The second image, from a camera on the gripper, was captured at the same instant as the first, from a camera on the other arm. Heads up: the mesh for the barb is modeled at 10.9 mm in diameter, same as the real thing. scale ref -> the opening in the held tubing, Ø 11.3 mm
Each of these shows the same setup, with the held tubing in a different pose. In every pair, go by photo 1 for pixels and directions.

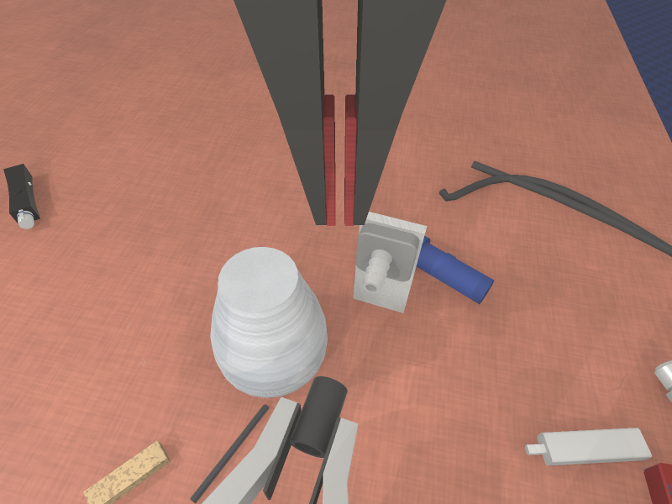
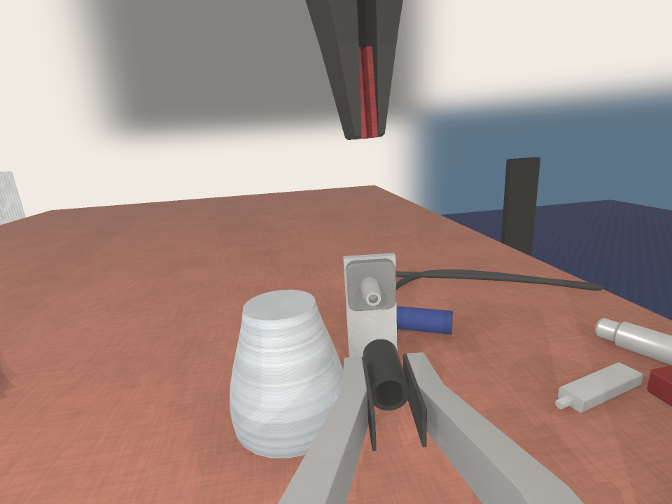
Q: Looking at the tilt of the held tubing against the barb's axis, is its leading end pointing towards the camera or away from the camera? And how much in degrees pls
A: 0 degrees

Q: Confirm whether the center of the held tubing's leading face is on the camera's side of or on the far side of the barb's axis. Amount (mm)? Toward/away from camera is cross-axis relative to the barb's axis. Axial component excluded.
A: Far side, 4.1 mm

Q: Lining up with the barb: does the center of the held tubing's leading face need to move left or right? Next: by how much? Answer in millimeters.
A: Right, 2.8 mm

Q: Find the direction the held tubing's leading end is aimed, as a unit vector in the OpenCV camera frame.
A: [0.32, -0.73, 0.60]

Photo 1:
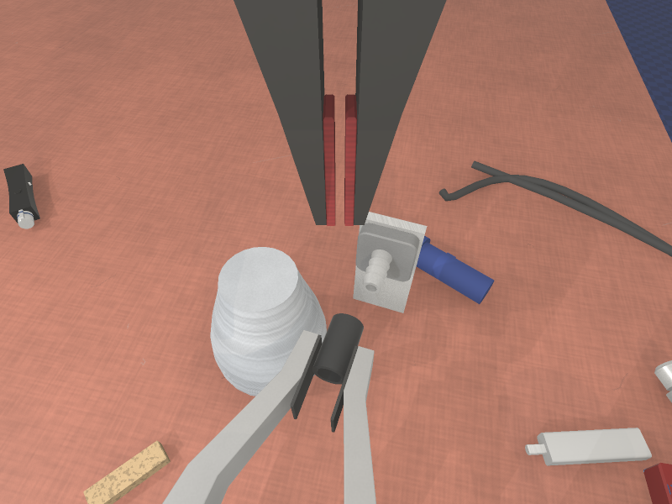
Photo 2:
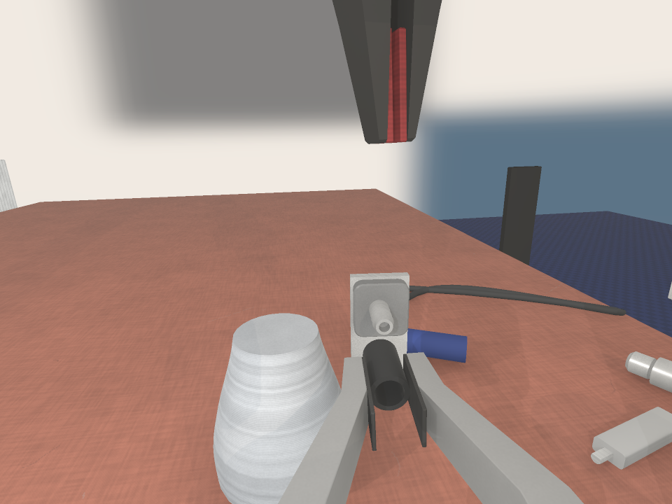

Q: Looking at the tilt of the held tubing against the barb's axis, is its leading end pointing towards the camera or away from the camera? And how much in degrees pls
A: 0 degrees

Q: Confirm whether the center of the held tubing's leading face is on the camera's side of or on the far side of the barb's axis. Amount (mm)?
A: Far side, 2.6 mm

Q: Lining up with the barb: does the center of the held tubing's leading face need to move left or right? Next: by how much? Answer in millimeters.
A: Right, 4.8 mm

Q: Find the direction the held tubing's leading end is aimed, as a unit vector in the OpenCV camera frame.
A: [0.32, -0.73, 0.60]

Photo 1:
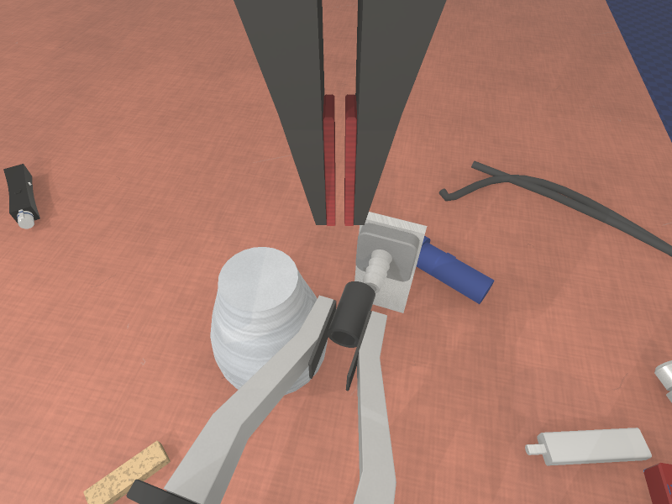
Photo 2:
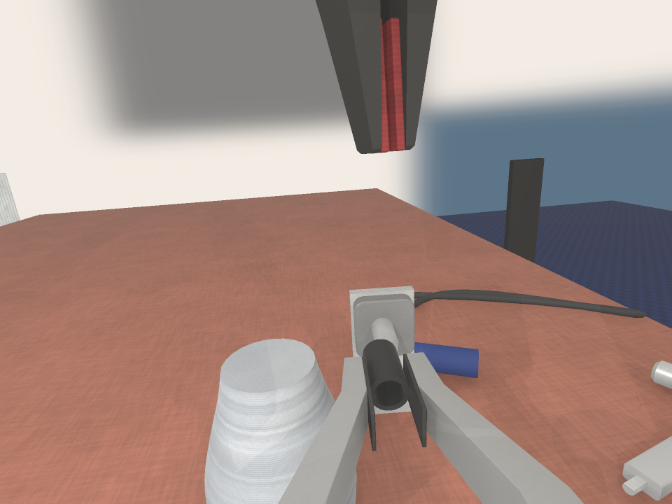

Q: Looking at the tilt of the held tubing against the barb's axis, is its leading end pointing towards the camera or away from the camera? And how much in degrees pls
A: 0 degrees

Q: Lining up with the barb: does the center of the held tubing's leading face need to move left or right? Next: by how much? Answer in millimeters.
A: Right, 4.4 mm

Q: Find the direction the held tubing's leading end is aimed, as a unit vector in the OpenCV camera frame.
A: [0.32, -0.73, 0.60]

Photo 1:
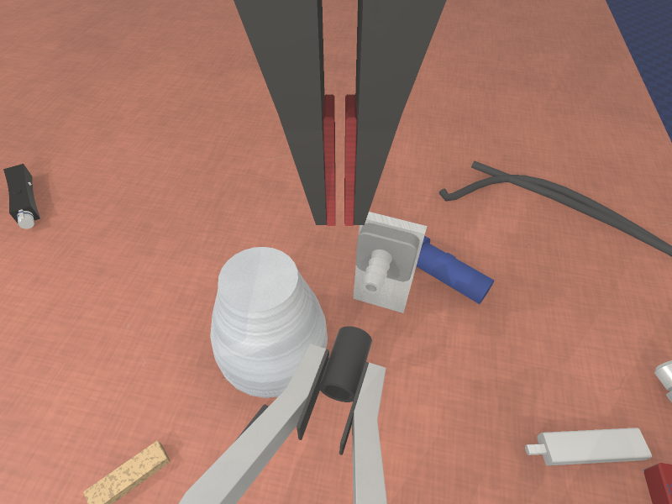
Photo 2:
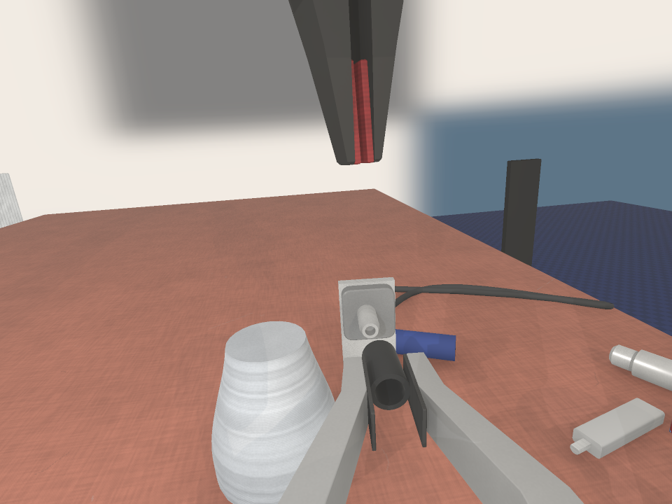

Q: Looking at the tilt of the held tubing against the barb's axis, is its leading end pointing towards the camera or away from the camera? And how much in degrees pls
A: Away, 3 degrees

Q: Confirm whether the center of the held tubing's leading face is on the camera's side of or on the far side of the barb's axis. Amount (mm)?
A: Camera's side, 4.0 mm

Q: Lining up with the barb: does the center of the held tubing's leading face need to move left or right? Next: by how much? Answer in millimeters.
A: Left, 0.3 mm

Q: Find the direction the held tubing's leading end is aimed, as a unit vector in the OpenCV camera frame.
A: [0.30, -0.71, 0.64]
